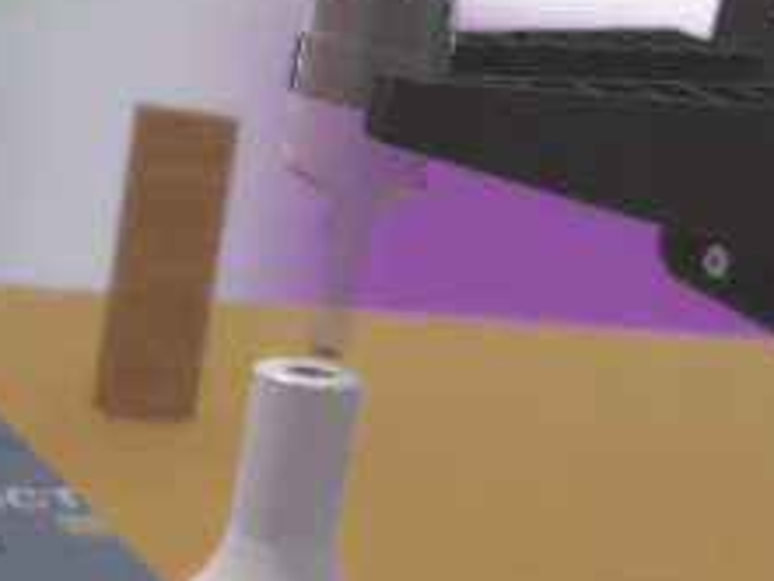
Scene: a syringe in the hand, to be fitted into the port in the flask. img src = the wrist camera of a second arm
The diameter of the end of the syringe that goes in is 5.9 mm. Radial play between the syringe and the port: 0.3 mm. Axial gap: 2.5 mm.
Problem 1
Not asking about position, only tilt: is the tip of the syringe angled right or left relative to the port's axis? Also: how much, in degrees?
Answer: 0 degrees
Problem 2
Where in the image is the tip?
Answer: (325, 352)
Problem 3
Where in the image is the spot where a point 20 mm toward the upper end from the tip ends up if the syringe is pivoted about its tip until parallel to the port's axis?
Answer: (352, 190)
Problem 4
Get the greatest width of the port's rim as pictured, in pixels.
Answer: 53
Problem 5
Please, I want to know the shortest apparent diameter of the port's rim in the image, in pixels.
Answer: 11
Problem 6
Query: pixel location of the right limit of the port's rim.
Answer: (335, 376)
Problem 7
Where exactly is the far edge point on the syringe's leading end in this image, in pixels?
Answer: (325, 348)
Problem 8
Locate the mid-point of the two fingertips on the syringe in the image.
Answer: (336, 84)
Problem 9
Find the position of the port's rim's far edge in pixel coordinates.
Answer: (310, 366)
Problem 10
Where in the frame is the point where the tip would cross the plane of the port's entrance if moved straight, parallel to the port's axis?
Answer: (321, 372)
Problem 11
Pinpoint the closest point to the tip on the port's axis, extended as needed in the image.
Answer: (312, 351)
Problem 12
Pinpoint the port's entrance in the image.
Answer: (309, 371)
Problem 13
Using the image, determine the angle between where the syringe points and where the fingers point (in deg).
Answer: 90
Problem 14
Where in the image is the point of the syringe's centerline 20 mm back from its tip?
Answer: (352, 190)
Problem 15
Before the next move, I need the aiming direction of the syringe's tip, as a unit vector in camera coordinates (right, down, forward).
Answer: [-0.17, 0.98, 0.14]
